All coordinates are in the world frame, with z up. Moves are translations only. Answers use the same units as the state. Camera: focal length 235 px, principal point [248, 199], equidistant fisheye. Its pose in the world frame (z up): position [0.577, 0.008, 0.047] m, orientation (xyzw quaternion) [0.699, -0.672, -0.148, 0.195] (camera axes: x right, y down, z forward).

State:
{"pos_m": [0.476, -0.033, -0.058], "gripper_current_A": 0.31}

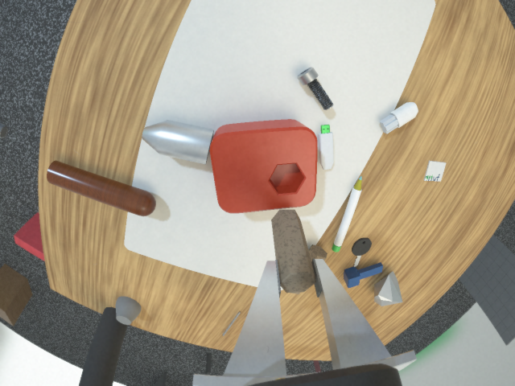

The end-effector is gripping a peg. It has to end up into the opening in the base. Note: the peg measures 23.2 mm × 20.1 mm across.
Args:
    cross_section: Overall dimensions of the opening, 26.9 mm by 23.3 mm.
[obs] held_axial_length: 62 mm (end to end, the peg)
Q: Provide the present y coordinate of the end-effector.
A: -0.033 m
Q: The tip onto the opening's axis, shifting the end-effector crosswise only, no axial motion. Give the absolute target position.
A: [0.508, -0.031, -0.058]
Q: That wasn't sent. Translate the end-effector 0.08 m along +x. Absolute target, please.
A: [0.556, -0.033, -0.058]
